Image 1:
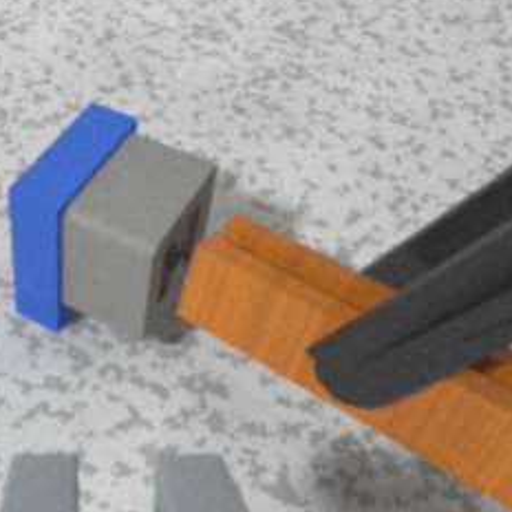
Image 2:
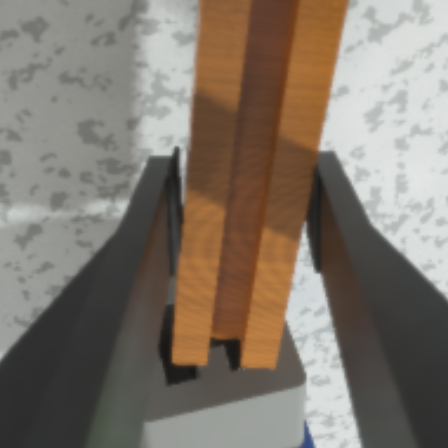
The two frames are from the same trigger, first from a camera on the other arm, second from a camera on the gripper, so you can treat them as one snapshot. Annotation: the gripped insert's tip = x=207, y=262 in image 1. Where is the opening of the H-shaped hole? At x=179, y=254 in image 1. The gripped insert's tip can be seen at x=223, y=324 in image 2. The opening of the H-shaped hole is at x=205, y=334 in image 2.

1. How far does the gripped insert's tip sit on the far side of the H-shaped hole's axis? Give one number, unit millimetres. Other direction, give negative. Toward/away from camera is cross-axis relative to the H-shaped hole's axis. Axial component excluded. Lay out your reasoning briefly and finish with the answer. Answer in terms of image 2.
Image 2: tip at x=223, y=324, H-shaped hole at x=205, y=334
Image 1: tip at x=207, y=262, H-shaped hole at x=179, y=254
Let g be the gap along the axis, d the offset away from image 2's camera, and s the offset to the right in image 2
s ≈ 3.7 mm
In image 2 it looks 1.4 mm out along the axis: 0.6 g + 0.8 d - 0.01 s = 1.4
In image 1 it looks 6.2 mm out along the axis: 0.98 g + 0.14 d - 0.17 s = 6.2
Solving: g = 7.5 mm, d = -3.8 mm
Final answer: -3.8
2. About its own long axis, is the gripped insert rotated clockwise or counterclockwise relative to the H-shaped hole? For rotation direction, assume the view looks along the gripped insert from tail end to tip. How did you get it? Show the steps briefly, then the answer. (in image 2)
Across its tip, its midline runs from x=173, y=322 to x=272, y=327
Matched to the H-shaped hole, that would run from x=174, y=332 to x=270, y=318
So it's rolled about 14° clockwise
Final answer: Clockwise
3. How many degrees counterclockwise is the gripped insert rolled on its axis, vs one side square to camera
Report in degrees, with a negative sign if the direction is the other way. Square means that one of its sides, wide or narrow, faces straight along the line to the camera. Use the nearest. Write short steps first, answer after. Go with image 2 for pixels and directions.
Across its tip, its midline runs from x=173, y=322 to x=272, y=327
Square to the camera, that would run from x=174, y=318 to x=272, y=331
So it's rolled about 6° counterclockwise
Final answer: 6
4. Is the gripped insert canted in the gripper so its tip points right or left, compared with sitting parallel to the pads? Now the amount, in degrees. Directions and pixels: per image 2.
7 degrees left
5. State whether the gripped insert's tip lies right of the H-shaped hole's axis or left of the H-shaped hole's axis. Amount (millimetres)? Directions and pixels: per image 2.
3.7 mm right
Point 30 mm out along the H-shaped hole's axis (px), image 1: x=305, y=309
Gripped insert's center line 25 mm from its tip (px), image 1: x=311, y=319
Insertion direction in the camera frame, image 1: [-0.85, -0.38, 0.36]
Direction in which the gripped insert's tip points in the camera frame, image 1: [-0.78, -0.45, 0.43]
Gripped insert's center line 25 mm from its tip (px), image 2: x=236, y=232
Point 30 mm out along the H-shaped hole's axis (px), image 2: x=197, y=229
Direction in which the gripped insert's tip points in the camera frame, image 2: [-0.09, 0.76, 0.64]
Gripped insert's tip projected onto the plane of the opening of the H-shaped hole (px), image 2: x=224, y=348
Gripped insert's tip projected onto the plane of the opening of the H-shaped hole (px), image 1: x=176, y=249
